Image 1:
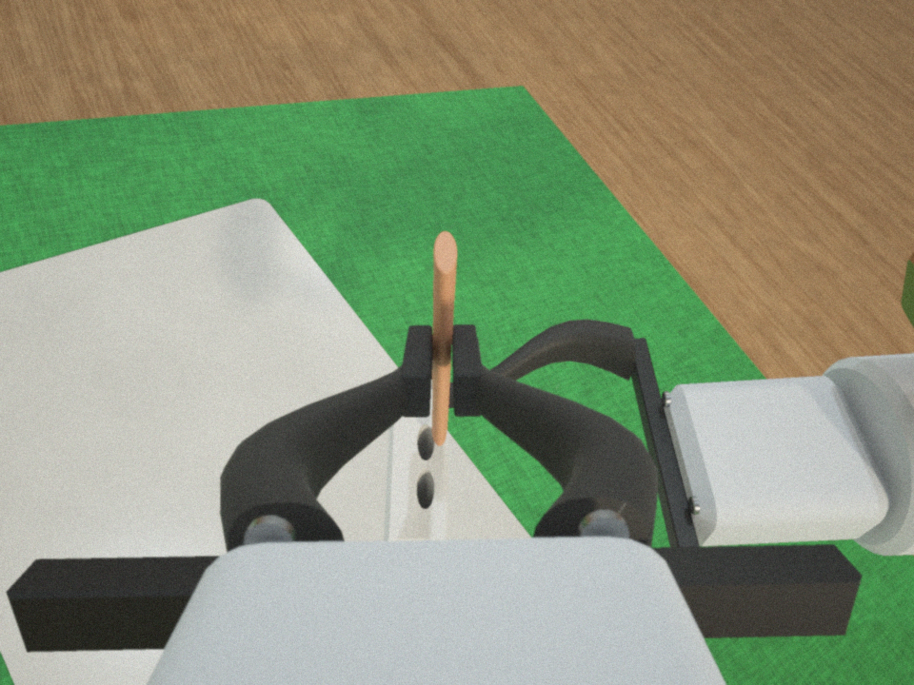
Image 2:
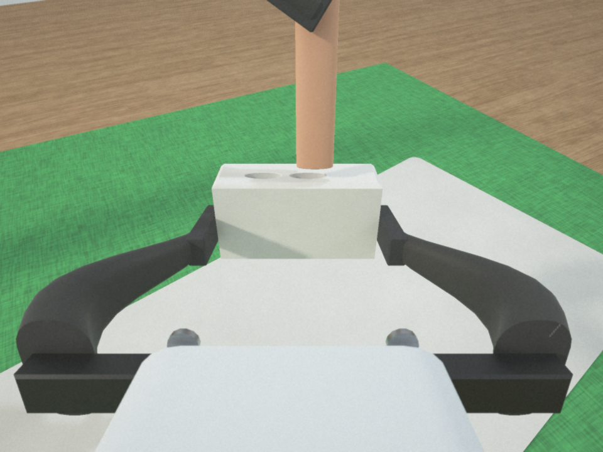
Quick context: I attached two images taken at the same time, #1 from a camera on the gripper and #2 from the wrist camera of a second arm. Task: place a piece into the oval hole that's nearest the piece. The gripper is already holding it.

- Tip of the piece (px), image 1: (439, 428)
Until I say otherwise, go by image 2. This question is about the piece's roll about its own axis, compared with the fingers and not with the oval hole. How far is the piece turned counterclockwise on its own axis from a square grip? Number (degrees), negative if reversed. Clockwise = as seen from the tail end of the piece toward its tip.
0.0
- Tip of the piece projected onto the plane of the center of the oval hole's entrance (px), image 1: (438, 435)
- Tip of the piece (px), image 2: (314, 167)
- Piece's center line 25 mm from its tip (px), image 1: (441, 382)
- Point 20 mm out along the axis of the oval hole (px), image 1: (429, 407)
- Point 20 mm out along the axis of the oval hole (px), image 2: (308, 113)
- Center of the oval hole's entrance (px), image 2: (308, 175)
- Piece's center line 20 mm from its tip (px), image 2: (315, 100)
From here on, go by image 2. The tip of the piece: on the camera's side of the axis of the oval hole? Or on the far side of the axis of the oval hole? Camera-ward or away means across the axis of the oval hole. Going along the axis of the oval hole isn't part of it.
Camera's side
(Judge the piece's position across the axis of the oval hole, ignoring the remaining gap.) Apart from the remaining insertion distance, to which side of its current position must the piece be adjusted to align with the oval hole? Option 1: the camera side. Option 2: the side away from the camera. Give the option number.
2
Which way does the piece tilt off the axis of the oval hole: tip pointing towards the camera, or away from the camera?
Towards
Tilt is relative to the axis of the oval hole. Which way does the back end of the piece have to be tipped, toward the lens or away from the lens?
Toward the lens
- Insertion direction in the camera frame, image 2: [0.00, 0.85, 0.52]
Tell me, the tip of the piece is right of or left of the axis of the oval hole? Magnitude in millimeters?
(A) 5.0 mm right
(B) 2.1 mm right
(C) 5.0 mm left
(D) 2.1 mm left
B
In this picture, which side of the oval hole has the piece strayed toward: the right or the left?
It has strayed toward the right.
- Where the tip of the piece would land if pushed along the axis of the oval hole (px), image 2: (314, 180)
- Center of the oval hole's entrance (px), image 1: (425, 441)
